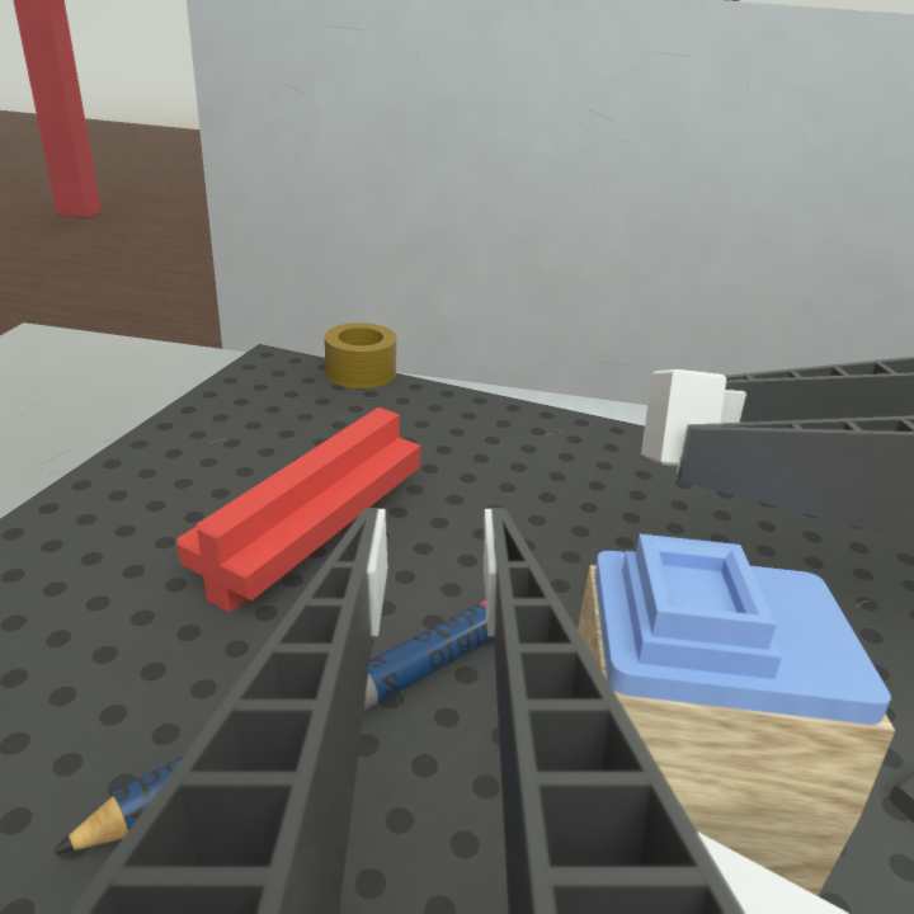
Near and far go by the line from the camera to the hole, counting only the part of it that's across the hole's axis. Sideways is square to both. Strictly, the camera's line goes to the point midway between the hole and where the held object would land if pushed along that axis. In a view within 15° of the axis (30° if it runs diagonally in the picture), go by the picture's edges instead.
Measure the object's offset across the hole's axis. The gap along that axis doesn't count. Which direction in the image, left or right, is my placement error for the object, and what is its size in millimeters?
Left, 11.4 mm
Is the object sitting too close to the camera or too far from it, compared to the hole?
Too far
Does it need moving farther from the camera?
No.
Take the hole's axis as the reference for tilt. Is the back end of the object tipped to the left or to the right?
left
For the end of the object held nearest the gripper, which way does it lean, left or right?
left
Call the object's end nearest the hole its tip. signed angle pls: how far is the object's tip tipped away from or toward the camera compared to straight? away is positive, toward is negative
-20°
